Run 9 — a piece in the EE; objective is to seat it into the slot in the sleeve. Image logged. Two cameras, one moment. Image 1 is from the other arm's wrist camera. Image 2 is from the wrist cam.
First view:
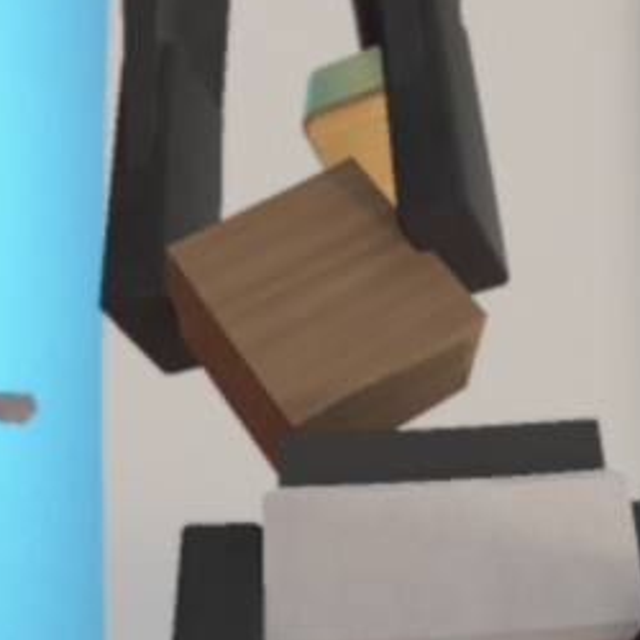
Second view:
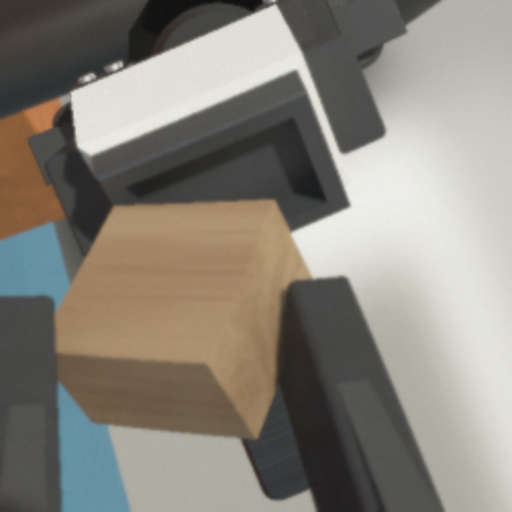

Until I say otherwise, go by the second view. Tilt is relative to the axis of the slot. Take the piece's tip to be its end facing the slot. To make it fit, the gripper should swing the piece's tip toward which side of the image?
Left

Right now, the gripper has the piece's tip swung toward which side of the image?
Right

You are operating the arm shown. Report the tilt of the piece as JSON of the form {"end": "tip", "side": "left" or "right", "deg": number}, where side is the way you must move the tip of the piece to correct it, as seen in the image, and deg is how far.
{"end": "tip", "side": "left", "deg": 30.9}

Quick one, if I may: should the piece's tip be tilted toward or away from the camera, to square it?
Away

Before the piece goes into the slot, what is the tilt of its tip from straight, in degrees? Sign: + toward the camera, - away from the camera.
+4.8°

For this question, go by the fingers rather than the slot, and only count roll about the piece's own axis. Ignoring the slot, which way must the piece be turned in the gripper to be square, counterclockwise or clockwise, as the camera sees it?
It must be turned clockwise in the gripper.

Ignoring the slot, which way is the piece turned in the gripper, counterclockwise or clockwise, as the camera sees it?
It's turned counterclockwise in the gripper.

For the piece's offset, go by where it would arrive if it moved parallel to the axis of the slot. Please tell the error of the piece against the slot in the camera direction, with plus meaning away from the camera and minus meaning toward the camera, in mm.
+0.7 mm

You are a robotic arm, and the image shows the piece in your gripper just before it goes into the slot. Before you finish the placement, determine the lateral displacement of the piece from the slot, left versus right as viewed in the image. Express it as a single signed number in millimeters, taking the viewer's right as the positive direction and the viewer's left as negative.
-4.1 mm

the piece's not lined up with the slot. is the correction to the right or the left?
to the right

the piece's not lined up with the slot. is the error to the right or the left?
to the left

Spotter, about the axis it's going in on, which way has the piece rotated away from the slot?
Counterclockwise

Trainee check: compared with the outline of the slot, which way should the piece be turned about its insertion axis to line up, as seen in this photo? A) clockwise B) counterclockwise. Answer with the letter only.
A

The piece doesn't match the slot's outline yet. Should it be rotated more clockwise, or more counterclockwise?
It should be rotated more clockwise.
